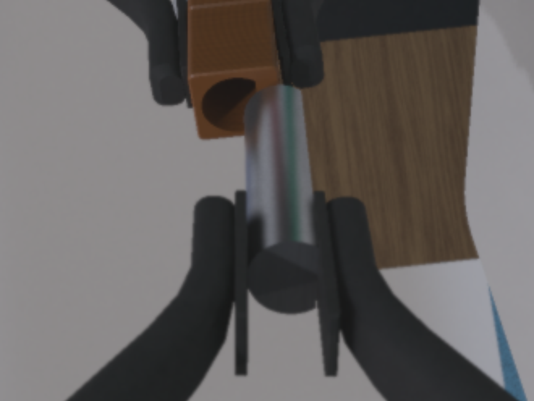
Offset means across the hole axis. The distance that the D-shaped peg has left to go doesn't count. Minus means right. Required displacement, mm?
8.2 mm

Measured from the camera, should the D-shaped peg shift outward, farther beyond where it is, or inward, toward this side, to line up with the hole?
Inward

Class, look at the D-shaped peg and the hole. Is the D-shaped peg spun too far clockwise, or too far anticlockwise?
clockwise

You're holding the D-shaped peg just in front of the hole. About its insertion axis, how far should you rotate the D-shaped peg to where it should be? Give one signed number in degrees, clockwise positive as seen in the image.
-7°

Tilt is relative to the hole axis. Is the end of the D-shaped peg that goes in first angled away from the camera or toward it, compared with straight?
away

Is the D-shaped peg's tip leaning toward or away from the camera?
It's leaning away from the camera.

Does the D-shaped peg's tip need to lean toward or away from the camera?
It needs to lean toward the camera.
